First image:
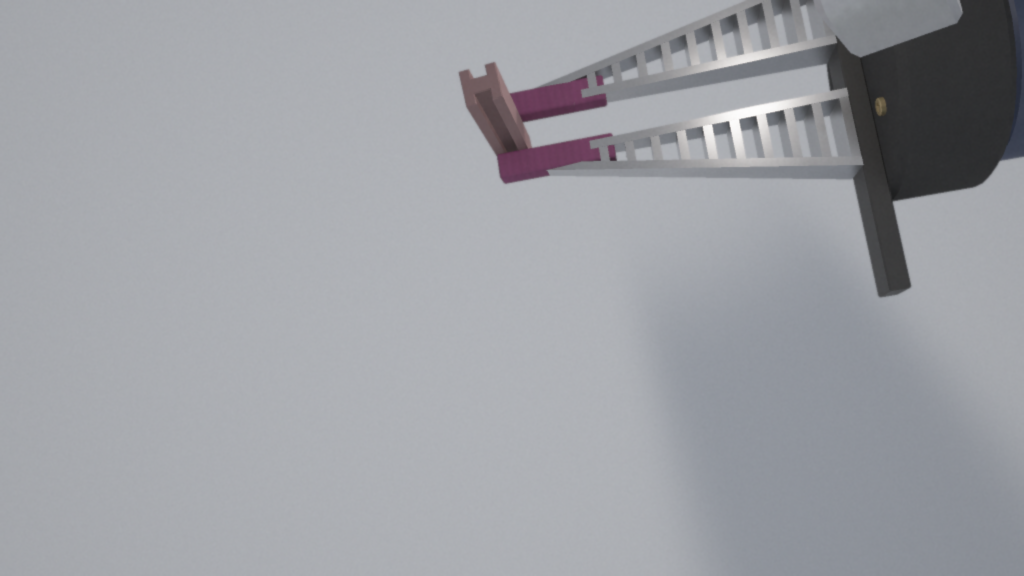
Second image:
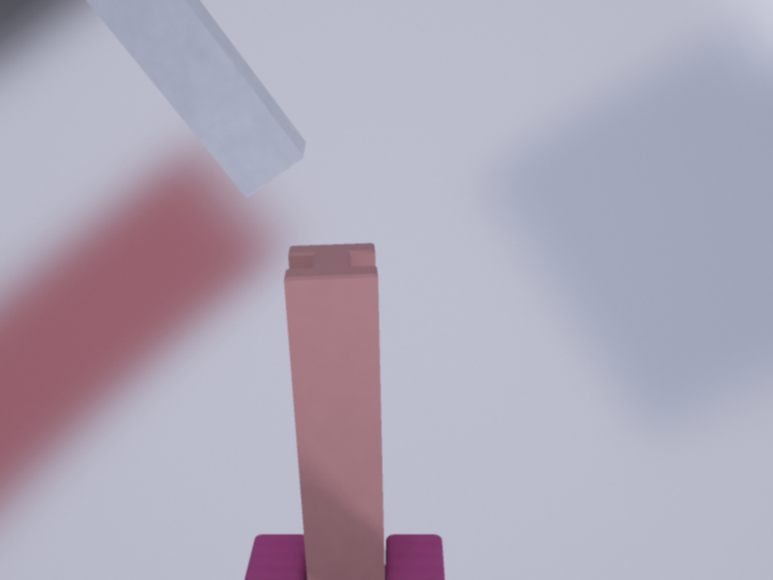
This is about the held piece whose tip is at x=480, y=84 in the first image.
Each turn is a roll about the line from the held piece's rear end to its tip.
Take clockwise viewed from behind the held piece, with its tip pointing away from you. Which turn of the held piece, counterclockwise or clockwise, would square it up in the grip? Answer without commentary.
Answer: Counterclockwise
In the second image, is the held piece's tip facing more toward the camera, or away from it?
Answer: Toward
